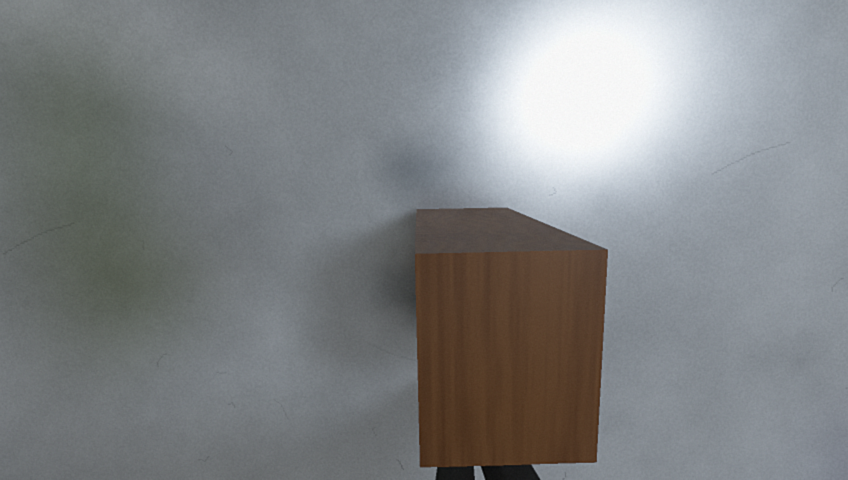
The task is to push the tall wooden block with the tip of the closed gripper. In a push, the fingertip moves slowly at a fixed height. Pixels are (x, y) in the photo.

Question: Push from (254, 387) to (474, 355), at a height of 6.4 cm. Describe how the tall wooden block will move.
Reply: It starts to tip over.

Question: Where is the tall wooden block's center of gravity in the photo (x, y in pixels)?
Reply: (477, 295)
